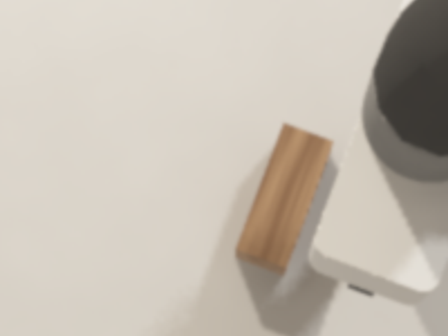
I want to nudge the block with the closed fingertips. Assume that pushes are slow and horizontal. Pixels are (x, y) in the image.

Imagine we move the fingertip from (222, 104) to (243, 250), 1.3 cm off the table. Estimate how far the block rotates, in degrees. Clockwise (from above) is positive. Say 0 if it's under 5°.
-14
